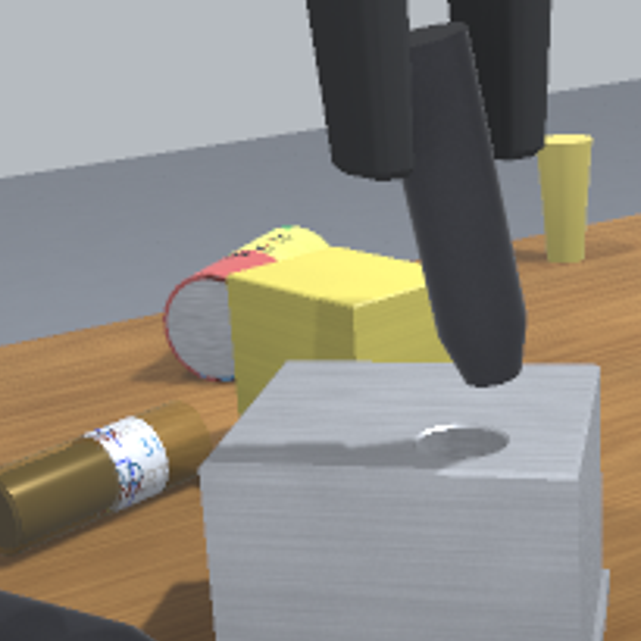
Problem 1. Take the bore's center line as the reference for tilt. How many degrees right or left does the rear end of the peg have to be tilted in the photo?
10° right.
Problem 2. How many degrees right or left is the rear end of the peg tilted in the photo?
10° left.
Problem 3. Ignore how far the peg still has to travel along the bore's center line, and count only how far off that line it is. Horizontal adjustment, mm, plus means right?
-6 mm
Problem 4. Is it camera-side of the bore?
Yes.
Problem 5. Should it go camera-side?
No.
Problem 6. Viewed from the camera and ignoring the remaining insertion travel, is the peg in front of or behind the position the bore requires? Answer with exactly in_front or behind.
in_front
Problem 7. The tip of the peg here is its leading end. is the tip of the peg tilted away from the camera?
yes
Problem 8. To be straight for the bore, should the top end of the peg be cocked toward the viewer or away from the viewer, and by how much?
Away from the viewer, 5°
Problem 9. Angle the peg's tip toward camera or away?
toward
